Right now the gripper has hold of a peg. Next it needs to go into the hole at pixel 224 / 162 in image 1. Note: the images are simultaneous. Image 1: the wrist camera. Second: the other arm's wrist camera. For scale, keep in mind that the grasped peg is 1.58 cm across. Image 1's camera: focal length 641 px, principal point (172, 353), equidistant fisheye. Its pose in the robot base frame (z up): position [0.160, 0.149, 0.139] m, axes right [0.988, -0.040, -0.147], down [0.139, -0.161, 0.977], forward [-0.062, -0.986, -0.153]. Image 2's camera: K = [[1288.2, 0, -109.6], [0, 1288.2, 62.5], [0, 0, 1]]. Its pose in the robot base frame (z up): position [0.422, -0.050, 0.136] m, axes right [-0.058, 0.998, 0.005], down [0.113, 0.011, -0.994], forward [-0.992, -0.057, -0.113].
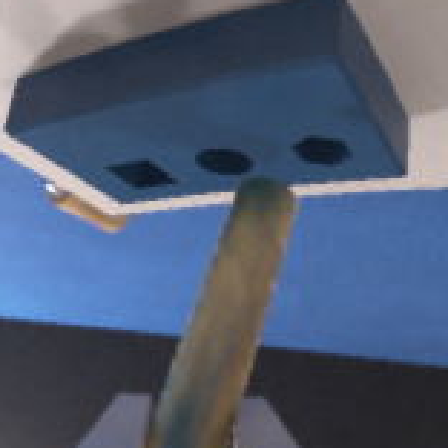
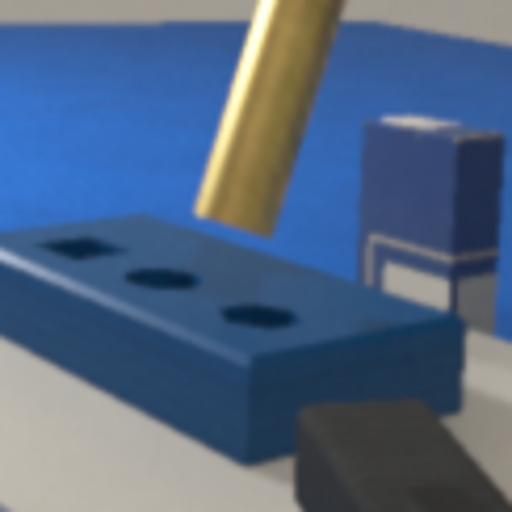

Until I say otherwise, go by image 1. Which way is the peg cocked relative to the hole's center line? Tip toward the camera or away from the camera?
away
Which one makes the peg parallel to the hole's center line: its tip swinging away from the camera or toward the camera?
toward
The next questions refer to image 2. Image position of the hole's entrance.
(163, 278)
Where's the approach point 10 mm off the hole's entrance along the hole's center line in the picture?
(164, 232)
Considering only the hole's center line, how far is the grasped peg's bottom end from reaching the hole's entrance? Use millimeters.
14.2 mm
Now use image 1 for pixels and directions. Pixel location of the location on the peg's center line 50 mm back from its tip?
(209, 375)
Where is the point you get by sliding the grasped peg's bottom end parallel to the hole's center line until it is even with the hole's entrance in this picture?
(272, 149)
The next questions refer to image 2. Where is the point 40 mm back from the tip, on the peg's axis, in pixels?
(292, 35)
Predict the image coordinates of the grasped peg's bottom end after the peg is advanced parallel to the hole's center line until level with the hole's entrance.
(229, 296)
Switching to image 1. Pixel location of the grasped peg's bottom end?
(266, 199)
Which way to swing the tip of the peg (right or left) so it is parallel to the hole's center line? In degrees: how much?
left, 9 deg
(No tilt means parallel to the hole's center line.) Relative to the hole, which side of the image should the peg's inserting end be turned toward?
Left
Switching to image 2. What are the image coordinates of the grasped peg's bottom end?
(232, 226)
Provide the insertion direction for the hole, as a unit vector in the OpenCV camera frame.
[0.00, 0.99, 0.11]
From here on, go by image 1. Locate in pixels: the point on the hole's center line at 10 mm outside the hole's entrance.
(220, 195)
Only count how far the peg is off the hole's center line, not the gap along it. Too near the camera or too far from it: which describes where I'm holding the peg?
Too near the camera.
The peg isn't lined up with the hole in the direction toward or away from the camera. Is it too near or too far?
Too near
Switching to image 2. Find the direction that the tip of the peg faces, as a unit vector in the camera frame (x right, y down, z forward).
[-0.31, 0.95, -0.04]
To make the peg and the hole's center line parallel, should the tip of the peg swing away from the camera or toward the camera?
away
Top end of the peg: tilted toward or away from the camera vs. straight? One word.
away
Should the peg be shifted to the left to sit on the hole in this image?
Yes
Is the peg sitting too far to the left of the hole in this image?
No
